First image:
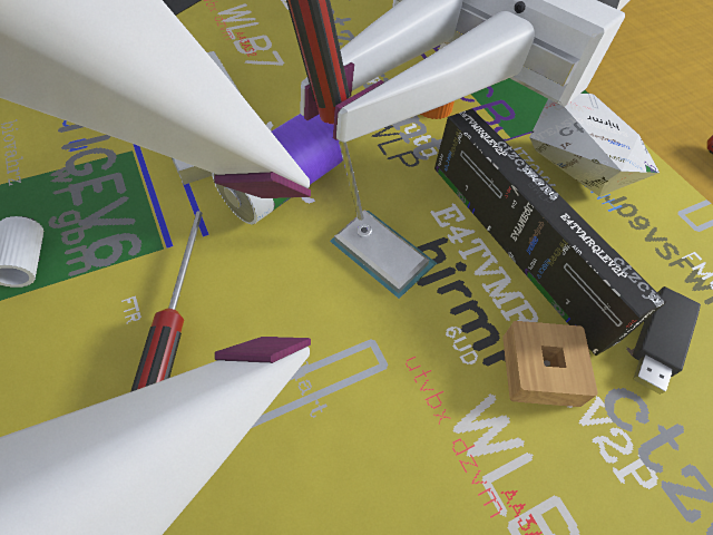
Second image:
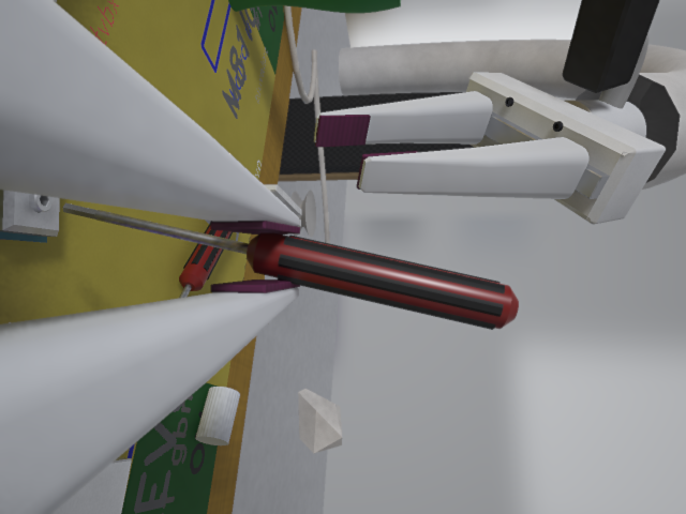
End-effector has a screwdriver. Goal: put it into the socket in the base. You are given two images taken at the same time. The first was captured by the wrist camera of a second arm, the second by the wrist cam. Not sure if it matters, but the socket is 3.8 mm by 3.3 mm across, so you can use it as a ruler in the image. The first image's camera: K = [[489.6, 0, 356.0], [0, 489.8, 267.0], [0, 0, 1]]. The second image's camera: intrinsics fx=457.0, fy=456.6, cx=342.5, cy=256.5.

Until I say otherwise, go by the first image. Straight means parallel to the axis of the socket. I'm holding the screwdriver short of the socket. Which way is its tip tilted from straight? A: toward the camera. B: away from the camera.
A
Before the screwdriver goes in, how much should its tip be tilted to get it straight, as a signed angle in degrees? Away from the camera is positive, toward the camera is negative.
+9°
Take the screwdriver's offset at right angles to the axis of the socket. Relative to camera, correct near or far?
Near
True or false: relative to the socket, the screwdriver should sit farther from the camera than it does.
False
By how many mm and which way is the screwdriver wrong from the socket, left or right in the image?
1 mm left
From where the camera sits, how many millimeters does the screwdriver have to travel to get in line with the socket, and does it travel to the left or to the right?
1 mm, to the right
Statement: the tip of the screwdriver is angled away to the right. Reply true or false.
true
